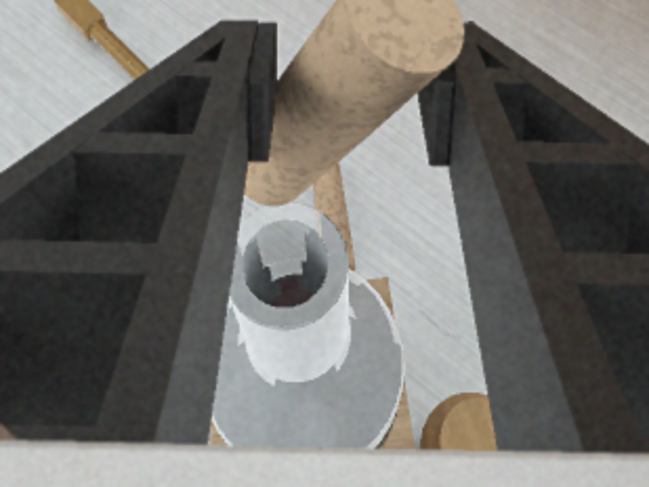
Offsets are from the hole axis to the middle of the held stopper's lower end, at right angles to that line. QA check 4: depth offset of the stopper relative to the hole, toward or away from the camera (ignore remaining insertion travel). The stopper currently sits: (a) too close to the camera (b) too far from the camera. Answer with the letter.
b

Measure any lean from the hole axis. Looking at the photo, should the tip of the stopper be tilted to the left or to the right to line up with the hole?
To the right.
